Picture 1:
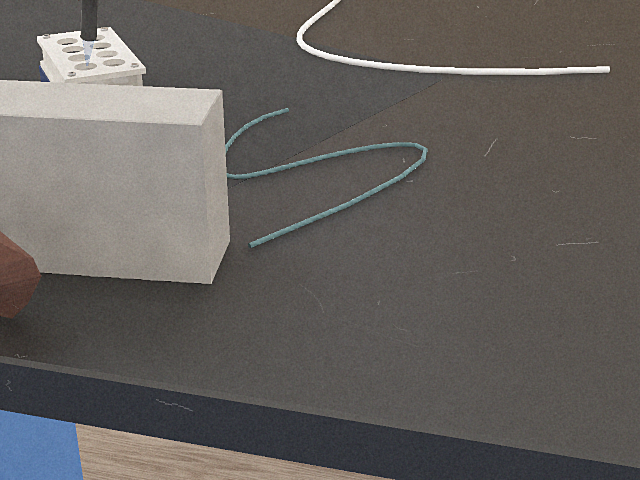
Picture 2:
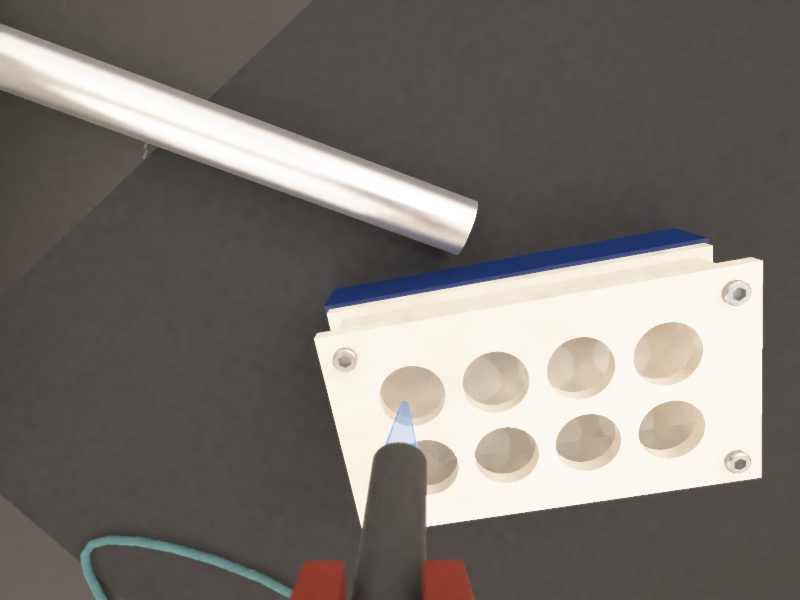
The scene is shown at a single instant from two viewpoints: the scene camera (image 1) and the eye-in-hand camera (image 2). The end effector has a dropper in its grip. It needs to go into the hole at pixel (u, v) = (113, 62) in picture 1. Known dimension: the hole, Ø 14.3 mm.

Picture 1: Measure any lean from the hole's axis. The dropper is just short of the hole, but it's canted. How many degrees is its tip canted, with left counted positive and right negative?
+8°
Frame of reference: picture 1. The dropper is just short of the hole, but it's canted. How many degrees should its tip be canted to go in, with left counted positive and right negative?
-8°
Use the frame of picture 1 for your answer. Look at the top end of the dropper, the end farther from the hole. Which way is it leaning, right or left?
Right
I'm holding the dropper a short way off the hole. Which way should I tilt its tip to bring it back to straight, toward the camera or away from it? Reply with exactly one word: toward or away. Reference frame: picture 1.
toward
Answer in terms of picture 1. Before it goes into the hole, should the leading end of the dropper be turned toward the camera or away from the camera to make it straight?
toward
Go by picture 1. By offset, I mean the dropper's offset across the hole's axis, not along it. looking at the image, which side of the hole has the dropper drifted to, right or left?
left
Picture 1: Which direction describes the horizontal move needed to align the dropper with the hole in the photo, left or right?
Right
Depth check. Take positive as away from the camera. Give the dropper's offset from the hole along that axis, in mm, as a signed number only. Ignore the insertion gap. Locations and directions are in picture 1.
-5
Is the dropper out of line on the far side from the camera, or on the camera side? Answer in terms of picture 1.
On the camera side, 5 mm.
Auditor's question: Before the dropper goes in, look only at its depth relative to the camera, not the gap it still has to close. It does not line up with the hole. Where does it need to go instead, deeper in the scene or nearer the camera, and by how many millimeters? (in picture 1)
Deeper in the scene, 5 mm
